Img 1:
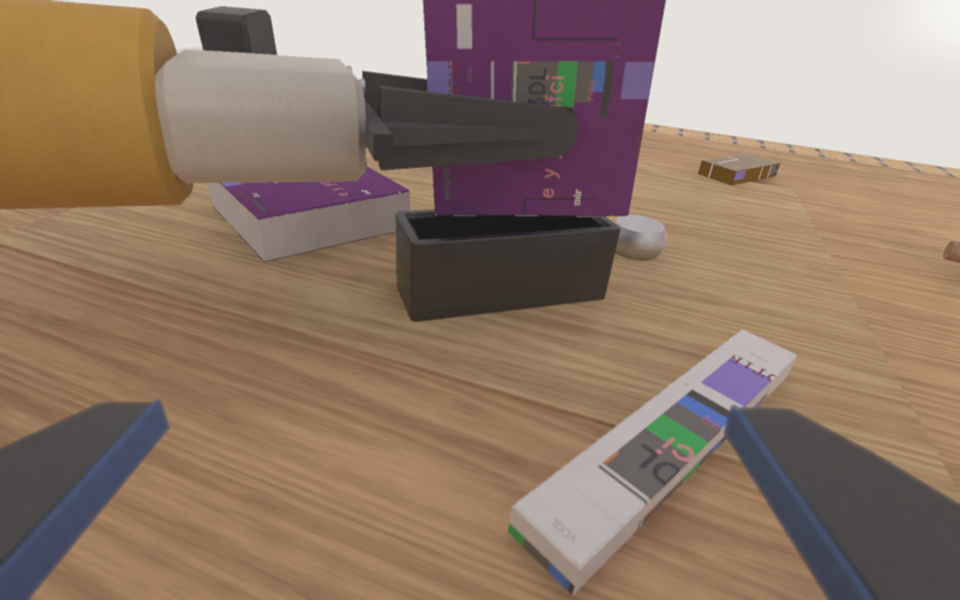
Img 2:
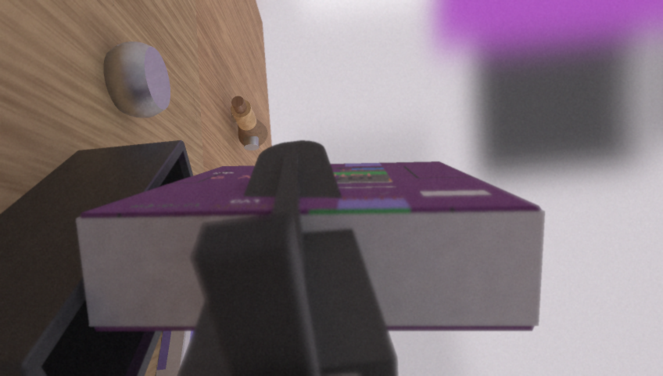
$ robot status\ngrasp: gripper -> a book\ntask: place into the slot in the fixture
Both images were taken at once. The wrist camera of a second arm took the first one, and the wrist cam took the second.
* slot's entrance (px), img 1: (509, 219)
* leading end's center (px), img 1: (529, 205)
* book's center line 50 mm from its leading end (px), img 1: (536, 89)
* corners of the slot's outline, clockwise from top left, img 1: (408, 214), (580, 205), (606, 225), (421, 237)
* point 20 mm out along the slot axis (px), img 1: (514, 175)
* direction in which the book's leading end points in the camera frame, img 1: [0.00, 0.82, 0.57]
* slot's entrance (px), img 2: (154, 261)
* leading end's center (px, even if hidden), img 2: (176, 221)
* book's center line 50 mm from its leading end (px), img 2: (346, 218)
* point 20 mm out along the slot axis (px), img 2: (226, 254)
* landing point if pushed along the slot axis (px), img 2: (161, 222)
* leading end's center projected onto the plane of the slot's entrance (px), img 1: (528, 214)
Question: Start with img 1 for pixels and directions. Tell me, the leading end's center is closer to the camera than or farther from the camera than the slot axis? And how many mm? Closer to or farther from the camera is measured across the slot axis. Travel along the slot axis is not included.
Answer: farther, 10 mm
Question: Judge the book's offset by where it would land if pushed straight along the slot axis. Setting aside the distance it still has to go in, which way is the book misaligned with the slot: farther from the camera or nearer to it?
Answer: Farther
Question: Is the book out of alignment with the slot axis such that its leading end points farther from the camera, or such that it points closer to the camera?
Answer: farther
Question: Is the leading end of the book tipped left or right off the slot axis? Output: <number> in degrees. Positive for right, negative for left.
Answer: 4
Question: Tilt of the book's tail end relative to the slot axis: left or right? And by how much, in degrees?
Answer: left, 4°
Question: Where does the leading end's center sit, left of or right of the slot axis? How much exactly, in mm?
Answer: right, 8 mm
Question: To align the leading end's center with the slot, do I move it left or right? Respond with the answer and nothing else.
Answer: left
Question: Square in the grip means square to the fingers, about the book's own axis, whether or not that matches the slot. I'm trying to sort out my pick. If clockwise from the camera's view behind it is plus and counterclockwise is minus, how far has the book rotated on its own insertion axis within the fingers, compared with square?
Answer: 20°
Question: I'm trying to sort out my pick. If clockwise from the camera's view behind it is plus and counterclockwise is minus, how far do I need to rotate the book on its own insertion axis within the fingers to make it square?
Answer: -20°
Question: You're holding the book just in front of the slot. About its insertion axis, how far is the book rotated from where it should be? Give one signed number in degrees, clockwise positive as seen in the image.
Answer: +20°
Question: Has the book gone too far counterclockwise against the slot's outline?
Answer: No
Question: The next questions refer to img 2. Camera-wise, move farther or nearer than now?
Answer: Nearer
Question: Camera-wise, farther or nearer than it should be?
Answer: Farther
